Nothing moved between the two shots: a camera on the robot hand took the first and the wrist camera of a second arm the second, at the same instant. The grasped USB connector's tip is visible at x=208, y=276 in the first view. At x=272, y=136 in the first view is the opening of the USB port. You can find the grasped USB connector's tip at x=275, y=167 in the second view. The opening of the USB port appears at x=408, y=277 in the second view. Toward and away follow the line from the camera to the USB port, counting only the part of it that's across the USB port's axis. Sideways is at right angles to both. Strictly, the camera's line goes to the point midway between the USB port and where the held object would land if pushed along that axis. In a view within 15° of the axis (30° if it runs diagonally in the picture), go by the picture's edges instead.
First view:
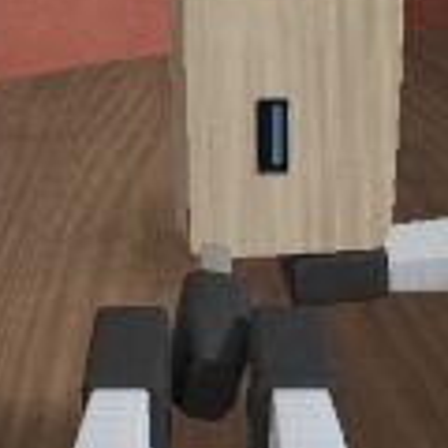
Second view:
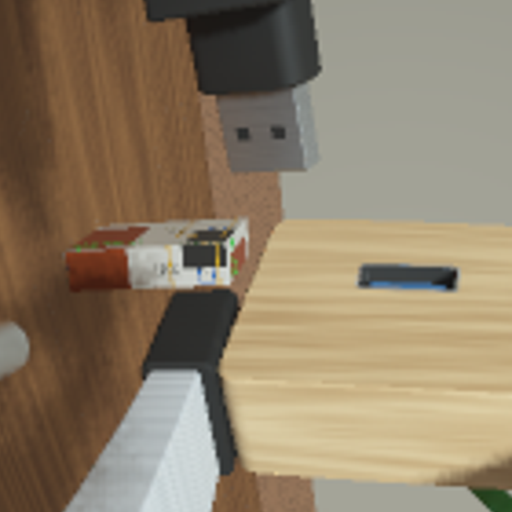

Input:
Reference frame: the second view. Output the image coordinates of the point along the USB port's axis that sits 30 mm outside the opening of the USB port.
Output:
x=402, y=59
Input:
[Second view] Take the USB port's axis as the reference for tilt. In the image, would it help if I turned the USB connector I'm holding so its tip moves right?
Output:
No
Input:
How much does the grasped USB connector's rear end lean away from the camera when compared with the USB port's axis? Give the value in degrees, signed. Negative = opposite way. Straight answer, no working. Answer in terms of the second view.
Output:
11
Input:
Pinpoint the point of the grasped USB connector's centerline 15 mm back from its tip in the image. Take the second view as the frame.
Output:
x=256, y=62
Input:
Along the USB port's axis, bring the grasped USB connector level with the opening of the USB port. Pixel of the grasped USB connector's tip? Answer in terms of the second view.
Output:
x=281, y=223
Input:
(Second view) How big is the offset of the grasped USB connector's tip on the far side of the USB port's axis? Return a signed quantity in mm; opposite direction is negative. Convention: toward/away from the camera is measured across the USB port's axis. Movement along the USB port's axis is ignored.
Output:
15.8
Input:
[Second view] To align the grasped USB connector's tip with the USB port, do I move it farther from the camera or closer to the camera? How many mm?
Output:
15.8 mm closer
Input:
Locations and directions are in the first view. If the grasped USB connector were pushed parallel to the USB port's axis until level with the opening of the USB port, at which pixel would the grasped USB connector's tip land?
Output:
x=199, y=255
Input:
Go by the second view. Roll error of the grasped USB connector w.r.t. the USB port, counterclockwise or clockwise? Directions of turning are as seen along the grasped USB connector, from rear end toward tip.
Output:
clockwise
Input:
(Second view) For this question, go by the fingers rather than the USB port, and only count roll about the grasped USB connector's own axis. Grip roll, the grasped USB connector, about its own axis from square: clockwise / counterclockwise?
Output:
clockwise
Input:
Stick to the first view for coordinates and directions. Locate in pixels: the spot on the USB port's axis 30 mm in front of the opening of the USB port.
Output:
x=327, y=193
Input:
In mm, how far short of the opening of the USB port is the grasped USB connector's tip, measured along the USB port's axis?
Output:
9.3 mm
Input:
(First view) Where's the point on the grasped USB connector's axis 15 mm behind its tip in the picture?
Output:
x=209, y=328
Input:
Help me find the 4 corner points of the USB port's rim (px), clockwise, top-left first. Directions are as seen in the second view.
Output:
x=363, y=264, x=457, y=268, x=455, y=290, x=358, y=286
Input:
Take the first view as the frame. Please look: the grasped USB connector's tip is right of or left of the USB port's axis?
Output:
left
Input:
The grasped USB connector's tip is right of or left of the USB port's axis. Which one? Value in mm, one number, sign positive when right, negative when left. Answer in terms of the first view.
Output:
-20.3
